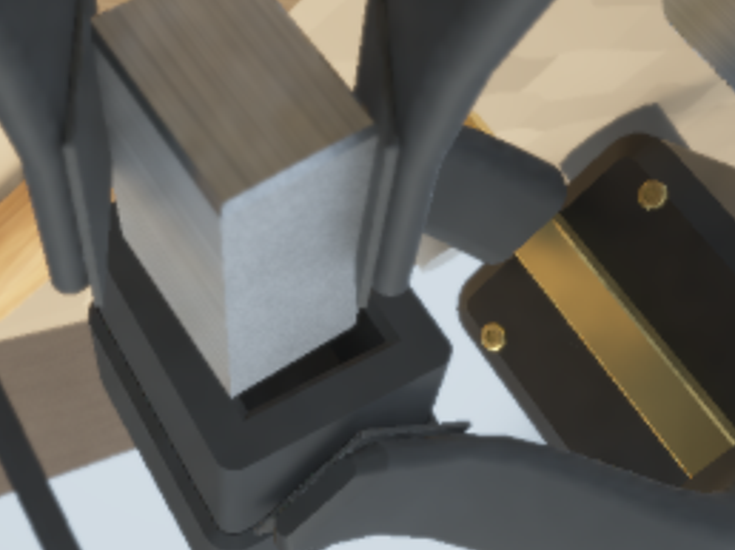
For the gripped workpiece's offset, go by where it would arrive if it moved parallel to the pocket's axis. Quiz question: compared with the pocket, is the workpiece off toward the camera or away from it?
Toward it

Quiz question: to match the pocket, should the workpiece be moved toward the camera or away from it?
Away from it

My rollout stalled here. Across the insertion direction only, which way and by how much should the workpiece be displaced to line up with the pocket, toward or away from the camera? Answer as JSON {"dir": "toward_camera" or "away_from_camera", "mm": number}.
{"dir": "away_from_camera", "mm": 4}

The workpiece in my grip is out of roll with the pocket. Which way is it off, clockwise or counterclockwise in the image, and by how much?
Counterclockwise, by 3°.

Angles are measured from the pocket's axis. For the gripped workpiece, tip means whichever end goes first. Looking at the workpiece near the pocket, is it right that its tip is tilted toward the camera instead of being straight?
No

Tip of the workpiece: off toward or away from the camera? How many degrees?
Away, 3°

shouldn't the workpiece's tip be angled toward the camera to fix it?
yes

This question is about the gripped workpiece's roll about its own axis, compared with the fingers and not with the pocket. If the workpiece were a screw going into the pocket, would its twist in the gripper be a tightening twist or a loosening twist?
It would be a loosening twist of 32 degrees.

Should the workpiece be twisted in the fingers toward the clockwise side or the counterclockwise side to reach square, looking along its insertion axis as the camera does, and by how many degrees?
the clockwise side, 32 degrees

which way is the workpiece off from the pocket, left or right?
left

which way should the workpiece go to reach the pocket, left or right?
right
